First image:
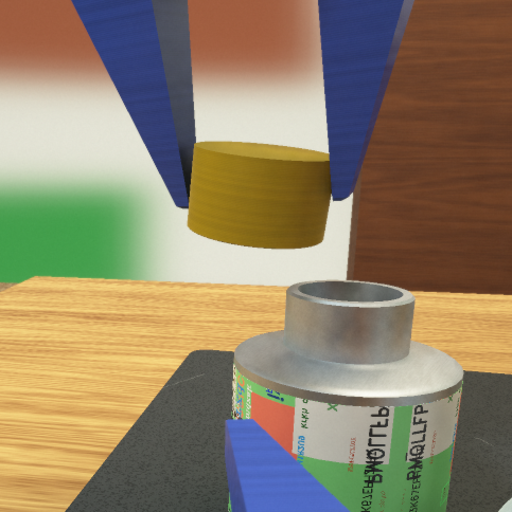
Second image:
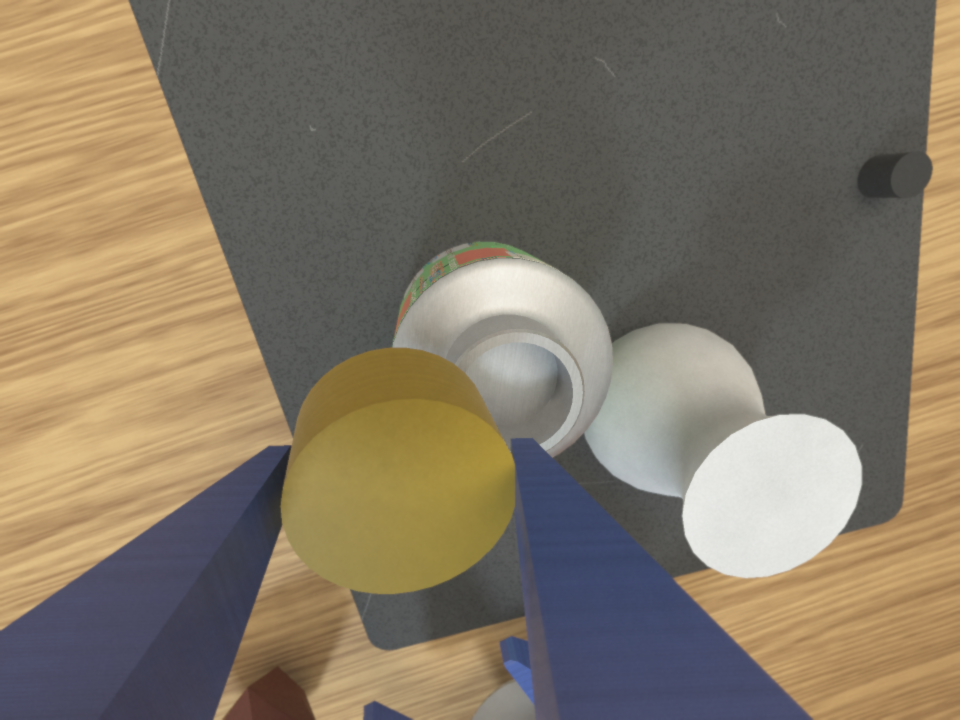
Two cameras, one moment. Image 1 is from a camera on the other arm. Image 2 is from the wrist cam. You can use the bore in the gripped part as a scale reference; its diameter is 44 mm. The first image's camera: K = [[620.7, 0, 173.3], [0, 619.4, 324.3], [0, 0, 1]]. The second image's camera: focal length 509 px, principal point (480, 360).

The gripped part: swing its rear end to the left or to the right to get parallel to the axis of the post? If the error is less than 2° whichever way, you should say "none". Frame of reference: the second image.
Left
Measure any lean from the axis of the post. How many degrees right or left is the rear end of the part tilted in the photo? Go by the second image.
6.2° right.
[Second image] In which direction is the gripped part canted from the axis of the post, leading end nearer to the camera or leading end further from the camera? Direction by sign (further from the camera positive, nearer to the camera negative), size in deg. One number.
-5.7
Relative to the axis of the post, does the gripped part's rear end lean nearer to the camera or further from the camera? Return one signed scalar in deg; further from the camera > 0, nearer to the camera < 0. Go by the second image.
5.7
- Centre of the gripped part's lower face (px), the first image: (254, 230)
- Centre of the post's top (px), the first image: (349, 290)
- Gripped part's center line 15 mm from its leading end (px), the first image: (260, 188)
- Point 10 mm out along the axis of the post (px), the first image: (351, 261)
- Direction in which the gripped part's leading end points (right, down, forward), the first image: [-0.08, 0.92, 0.37]
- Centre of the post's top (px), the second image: (515, 398)
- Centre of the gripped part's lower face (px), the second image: (395, 435)
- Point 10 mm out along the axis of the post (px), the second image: (522, 412)
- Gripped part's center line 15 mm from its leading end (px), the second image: (400, 468)
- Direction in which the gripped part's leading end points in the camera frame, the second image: [-0.23, -0.38, 0.90]
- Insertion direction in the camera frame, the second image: [-0.11, -0.30, 0.95]
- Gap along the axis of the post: 18.6 mm
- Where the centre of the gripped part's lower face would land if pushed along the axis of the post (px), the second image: (398, 406)
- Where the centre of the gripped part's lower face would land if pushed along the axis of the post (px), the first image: (252, 282)
